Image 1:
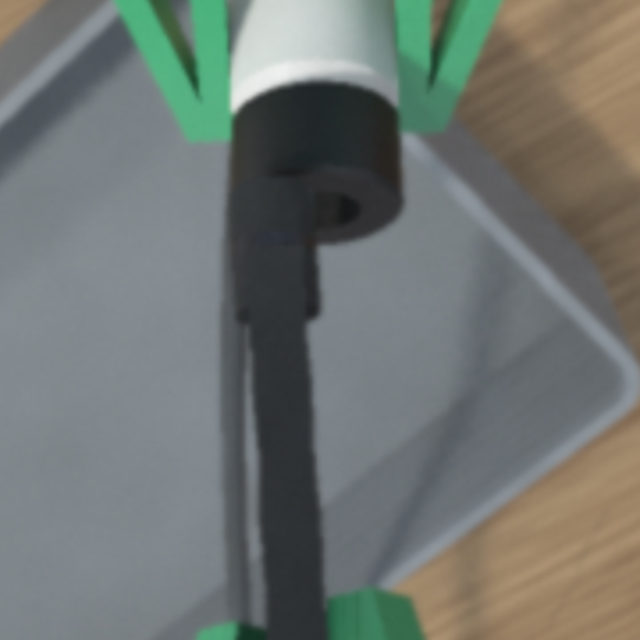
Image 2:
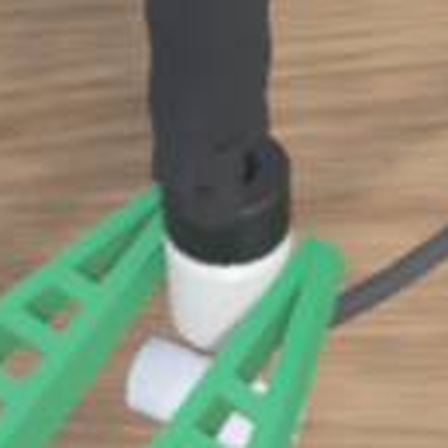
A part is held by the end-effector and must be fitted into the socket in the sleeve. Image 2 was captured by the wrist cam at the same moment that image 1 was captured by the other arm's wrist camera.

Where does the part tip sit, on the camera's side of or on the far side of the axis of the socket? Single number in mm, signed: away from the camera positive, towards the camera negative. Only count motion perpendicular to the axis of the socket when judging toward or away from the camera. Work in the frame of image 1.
-6.2
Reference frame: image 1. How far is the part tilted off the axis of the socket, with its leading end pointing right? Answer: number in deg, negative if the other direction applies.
-2
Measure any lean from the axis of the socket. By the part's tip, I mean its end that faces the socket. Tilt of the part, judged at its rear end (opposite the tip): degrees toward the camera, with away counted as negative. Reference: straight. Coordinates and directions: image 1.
-5°
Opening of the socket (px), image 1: [318, 211]
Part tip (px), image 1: [270, 191]
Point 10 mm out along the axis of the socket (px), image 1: [322, 326]
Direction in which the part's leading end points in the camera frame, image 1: [-0.06, -0.95, 0.32]
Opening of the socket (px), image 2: [224, 166]
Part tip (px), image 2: [211, 208]
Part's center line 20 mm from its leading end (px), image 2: [210, 46]
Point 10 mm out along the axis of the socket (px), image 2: [221, 96]
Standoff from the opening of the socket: 1.2 mm
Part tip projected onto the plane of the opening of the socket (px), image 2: [212, 216]
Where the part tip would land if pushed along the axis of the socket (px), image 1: [270, 176]
